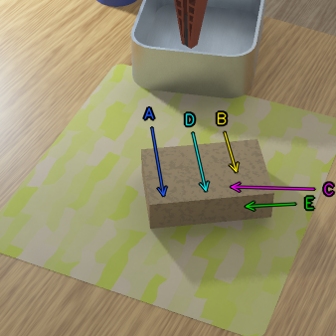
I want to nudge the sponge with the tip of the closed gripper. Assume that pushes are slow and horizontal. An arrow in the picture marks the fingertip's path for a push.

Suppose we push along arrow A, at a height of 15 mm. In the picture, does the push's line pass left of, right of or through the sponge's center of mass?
Left of it

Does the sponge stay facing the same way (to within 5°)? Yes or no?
No
